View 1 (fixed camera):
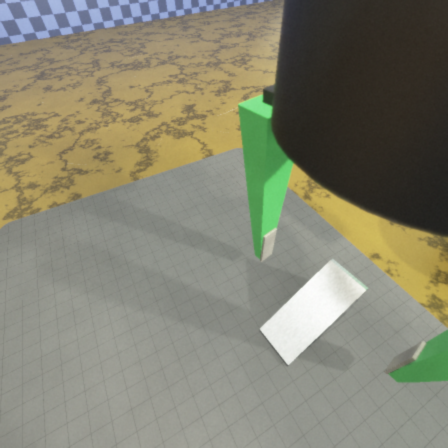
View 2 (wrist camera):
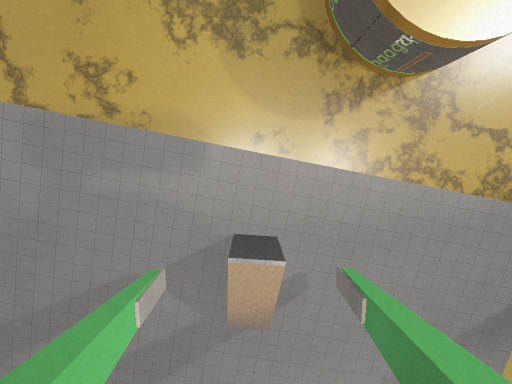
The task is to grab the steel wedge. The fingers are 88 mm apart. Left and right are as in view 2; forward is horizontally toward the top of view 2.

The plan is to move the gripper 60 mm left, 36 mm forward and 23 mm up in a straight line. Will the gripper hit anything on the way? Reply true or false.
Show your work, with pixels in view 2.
Path of the gripper's tip: [251, 276] to [94, 222]
Height above the table: 12 mm to 35 mm
After 37 mm, a finger hits the steel wedge at [282, 254].
Answer: true
